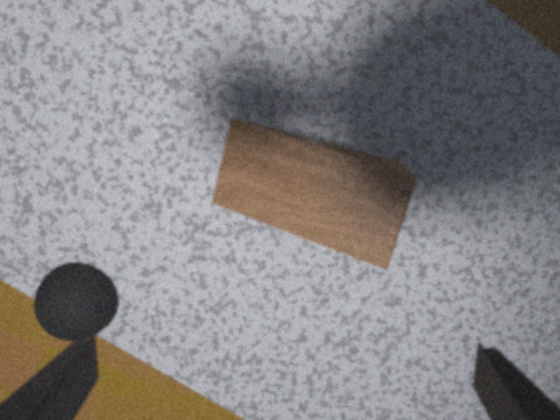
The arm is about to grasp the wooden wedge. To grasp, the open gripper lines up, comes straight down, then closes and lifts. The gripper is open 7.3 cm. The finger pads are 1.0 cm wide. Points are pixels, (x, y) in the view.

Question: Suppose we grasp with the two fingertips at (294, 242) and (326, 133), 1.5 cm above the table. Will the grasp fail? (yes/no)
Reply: no
